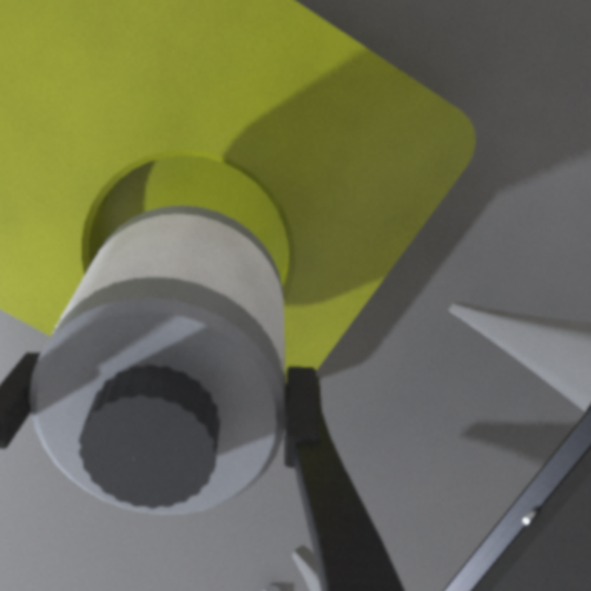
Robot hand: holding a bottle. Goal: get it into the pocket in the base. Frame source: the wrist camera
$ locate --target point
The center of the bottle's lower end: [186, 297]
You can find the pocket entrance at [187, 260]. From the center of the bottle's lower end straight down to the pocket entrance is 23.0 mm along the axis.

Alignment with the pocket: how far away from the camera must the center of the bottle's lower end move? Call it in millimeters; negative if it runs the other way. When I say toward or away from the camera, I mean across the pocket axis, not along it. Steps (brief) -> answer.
Leading end at [186, 297], pocket at [187, 260]
Gap along the axis ≈ 23.0 mm
Pushed straight in, it lands at [195, 271]
Its miss has a component of 7.0 px further from the camera
Scale that way ≈ 3.07 px/mm
Offset = 7.0 / 3.07 = 2.3 mm
So: -2.3
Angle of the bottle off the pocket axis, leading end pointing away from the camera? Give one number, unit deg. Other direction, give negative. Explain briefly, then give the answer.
If it were straight, the bottle would be seen about 22° from end-on
It's seen about 25° from end-on
Its tail end leans 25 - 22 = 3° further from the camera, so its leading end points nearer to the camera
So: -3
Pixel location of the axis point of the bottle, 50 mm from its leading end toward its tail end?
[163, 389]
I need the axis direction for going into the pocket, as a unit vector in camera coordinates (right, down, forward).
[0.09, -0.46, 0.88]
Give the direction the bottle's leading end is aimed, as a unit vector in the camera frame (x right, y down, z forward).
[0.07, -0.51, 0.86]
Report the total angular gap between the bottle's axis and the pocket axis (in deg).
3°
